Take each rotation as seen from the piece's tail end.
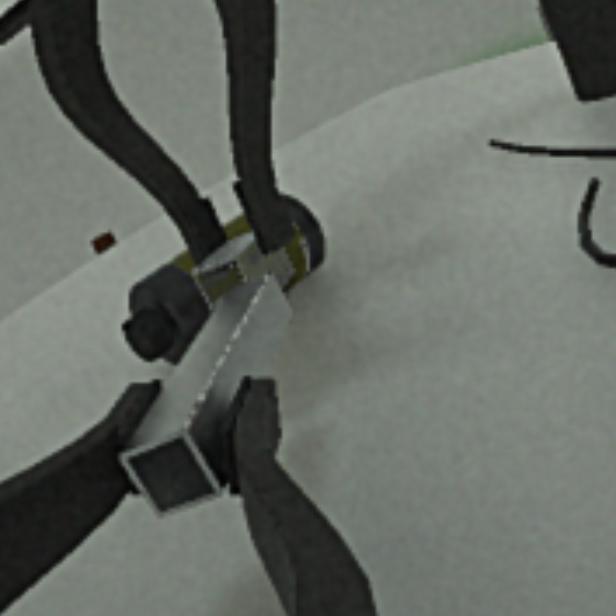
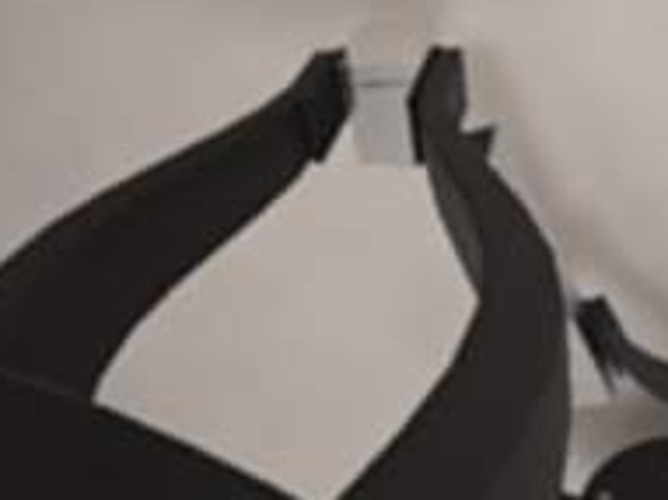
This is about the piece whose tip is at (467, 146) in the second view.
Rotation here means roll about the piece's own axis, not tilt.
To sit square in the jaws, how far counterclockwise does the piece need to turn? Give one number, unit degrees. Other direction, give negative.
-21

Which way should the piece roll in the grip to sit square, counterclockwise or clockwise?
clockwise
